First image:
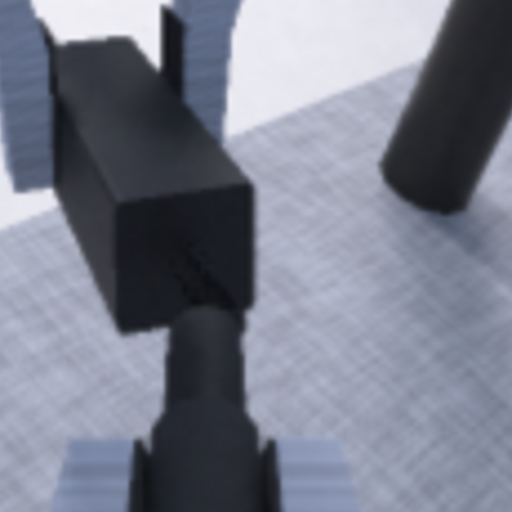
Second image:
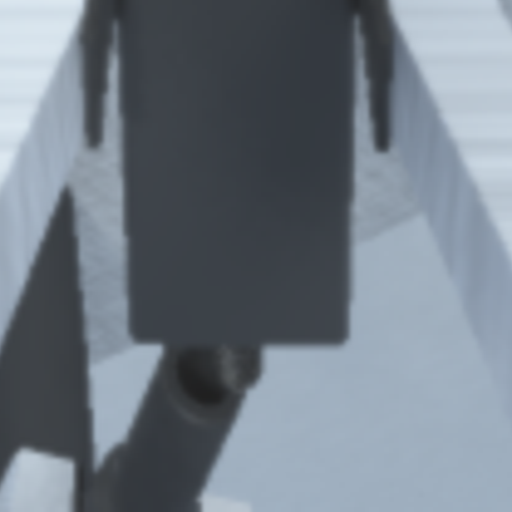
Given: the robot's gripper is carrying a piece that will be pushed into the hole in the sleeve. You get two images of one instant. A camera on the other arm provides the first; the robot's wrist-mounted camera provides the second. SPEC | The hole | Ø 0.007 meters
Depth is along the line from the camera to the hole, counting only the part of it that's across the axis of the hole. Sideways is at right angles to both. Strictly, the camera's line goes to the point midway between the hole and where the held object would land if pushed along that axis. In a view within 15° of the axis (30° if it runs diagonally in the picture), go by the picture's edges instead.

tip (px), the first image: (229, 328)
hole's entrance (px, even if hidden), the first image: (204, 338)
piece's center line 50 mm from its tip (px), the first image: (136, 179)
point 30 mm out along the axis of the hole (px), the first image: (204, 234)
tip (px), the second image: (239, 366)
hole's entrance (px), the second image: (204, 373)
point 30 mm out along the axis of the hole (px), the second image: (285, 189)
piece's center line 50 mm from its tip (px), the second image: (236, 28)
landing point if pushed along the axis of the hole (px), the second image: (232, 381)
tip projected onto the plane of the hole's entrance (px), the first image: (229, 338)
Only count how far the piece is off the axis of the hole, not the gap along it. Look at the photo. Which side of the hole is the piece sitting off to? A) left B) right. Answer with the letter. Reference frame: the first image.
B
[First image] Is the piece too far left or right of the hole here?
right
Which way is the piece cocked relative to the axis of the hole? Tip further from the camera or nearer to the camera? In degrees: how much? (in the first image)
further, 0.7°
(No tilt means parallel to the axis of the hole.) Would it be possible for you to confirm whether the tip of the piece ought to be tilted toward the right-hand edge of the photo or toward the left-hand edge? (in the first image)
It ought to be tilted toward the left-hand edge.
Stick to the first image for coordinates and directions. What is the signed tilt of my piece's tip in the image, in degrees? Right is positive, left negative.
18.5°
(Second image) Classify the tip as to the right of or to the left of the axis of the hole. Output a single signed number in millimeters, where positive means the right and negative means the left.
3
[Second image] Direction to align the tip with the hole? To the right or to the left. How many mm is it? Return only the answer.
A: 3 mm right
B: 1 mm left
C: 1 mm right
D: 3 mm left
D
